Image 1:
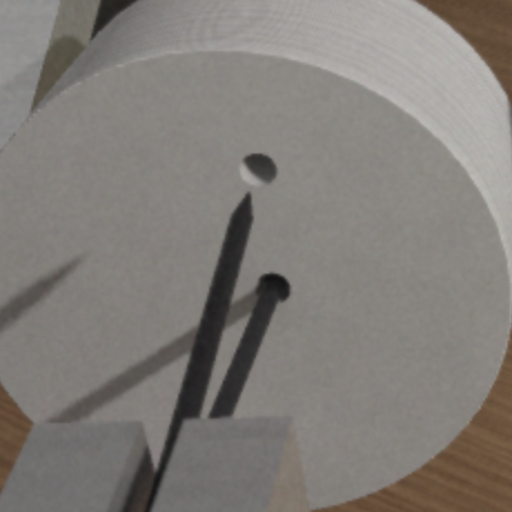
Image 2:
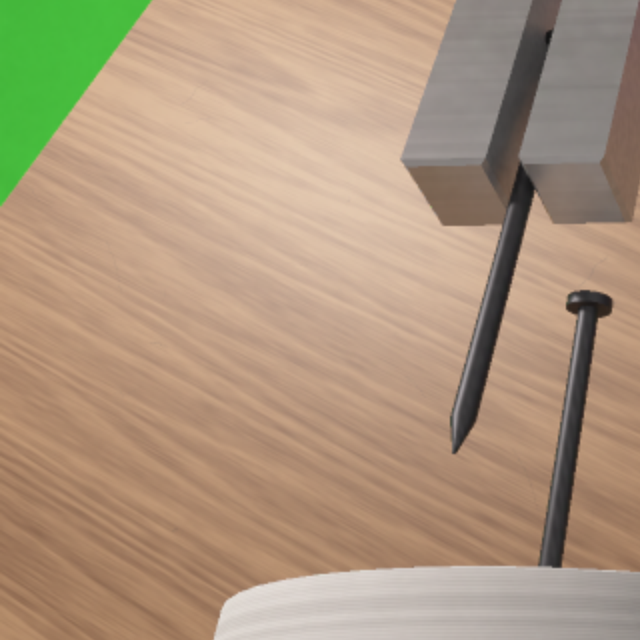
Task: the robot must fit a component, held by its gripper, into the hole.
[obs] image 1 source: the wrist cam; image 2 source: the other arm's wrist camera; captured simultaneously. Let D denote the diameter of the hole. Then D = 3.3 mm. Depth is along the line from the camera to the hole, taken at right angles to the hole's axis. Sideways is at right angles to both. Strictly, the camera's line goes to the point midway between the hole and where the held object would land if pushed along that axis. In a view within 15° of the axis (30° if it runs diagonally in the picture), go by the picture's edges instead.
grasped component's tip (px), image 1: (249, 192)
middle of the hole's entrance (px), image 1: (258, 169)
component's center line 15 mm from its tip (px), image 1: (205, 347)
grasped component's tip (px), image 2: (454, 453)
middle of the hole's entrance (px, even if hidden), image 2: (480, 602)
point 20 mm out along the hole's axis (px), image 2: (528, 333)
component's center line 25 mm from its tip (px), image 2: (524, 188)
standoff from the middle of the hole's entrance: 9 mm
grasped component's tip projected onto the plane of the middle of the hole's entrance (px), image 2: (426, 592)
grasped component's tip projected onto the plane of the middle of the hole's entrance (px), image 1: (279, 131)
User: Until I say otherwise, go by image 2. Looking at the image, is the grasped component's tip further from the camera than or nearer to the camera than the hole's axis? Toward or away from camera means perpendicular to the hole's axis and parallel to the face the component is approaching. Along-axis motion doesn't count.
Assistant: nearer
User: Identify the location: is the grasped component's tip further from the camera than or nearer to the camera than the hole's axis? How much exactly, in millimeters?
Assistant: nearer, 3 mm
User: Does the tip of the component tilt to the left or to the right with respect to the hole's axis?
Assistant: left
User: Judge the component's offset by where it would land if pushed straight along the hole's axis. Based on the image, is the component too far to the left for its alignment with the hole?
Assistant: Yes
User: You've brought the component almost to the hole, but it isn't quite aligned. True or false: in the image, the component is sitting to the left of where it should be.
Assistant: True
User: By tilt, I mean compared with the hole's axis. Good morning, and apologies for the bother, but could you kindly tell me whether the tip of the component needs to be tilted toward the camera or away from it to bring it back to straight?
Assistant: Away
